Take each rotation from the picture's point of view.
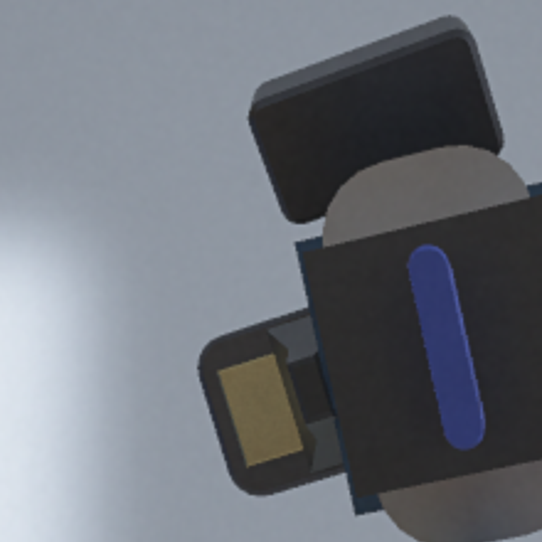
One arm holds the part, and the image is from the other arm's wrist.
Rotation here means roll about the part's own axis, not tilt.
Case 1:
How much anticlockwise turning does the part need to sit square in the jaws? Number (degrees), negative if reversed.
5
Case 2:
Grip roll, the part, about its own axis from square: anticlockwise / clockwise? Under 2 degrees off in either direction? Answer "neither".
clockwise
